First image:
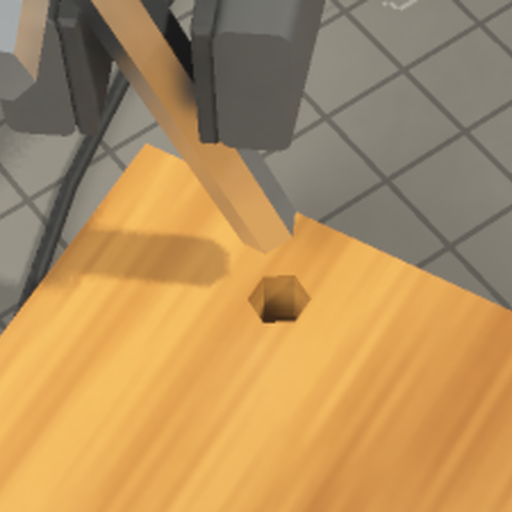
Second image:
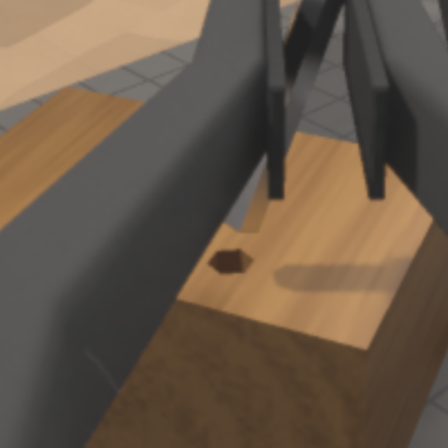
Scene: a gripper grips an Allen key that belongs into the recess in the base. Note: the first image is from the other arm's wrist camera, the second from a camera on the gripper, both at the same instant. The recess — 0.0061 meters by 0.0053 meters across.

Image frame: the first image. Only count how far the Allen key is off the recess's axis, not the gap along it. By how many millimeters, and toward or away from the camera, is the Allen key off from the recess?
2.7 mm away from the camera.
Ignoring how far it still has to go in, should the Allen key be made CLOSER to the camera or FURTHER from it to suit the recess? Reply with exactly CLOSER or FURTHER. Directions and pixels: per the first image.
CLOSER
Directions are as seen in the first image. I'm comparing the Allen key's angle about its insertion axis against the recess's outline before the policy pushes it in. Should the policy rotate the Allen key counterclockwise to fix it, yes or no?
No.
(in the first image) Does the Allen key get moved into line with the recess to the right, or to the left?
right
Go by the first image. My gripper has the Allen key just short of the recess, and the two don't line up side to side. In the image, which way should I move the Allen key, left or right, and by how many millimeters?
Right, 0.8 mm
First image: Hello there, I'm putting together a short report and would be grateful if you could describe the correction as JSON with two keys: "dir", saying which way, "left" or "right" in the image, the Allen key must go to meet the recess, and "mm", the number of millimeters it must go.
{"dir": "right", "mm": 0.8}
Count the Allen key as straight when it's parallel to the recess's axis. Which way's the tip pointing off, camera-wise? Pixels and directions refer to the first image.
Away from the camera.
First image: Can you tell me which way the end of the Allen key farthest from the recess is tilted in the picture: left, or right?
Left
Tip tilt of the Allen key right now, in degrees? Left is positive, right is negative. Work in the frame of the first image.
-20°
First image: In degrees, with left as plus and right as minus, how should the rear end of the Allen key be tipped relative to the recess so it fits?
-20°
